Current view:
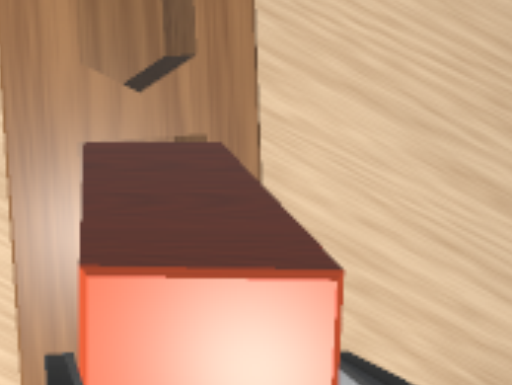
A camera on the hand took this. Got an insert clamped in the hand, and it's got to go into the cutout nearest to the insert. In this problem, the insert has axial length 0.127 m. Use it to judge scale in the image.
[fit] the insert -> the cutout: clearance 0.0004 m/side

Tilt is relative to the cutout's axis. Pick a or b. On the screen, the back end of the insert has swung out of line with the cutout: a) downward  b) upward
a
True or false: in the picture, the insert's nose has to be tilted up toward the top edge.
False
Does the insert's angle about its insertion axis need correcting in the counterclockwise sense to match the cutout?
Yes.
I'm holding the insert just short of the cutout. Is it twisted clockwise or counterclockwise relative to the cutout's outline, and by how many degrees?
Clockwise, 4 degrees.
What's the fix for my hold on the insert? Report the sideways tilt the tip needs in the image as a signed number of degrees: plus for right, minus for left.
-5°
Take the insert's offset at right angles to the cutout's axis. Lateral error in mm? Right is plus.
-1 mm
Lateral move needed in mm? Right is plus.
1 mm
